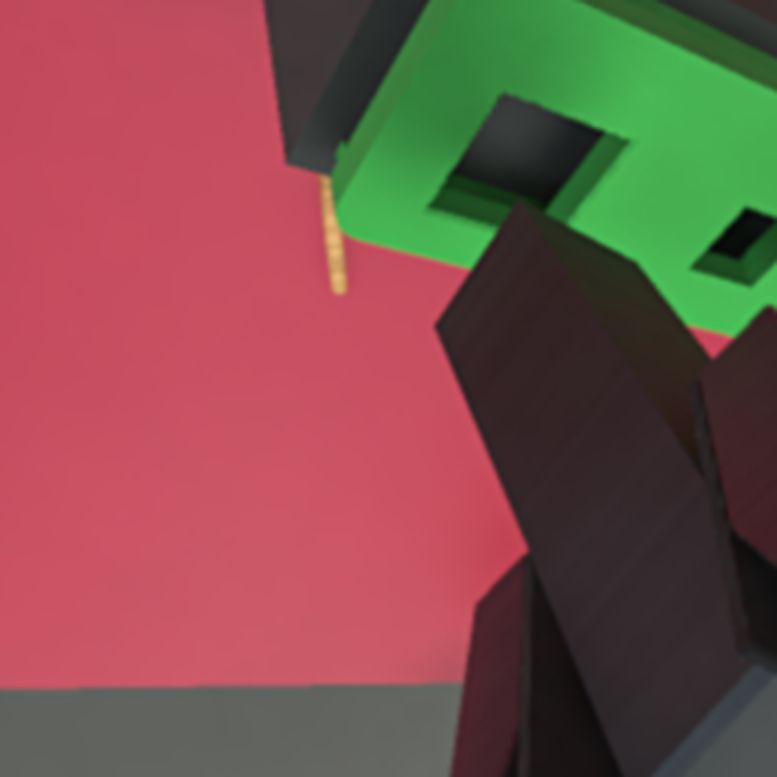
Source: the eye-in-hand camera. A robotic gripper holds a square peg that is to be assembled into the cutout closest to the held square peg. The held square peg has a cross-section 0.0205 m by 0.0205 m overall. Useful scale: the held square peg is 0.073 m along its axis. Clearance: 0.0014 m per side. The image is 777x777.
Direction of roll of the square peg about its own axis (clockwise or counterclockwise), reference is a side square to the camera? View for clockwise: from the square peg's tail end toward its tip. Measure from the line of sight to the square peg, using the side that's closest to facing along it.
counterclockwise
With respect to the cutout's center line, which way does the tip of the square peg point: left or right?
left
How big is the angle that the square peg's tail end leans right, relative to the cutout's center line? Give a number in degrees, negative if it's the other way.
8
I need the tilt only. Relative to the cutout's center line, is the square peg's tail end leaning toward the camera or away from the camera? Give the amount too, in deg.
15° toward
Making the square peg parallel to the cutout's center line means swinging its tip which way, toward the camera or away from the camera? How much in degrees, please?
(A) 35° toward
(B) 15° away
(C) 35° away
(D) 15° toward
D
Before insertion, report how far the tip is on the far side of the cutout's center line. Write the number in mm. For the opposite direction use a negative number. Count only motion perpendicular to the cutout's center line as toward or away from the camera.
-5.5
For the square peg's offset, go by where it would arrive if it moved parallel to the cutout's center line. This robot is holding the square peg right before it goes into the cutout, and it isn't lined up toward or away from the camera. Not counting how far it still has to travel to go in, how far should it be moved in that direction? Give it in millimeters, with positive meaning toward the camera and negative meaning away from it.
-5.5 mm
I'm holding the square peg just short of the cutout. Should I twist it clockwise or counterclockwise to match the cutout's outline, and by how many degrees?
Counterclockwise, 7 degrees.
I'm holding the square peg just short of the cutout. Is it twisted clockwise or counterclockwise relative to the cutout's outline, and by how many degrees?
Clockwise, 7 degrees.
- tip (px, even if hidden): [534, 288]
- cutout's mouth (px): [530, 177]
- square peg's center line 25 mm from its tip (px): [598, 396]
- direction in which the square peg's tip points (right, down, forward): [-0.32, -0.55, 0.77]
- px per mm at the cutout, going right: 6.5
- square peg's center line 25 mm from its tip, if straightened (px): [582, 440]
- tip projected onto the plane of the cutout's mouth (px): [493, 160]
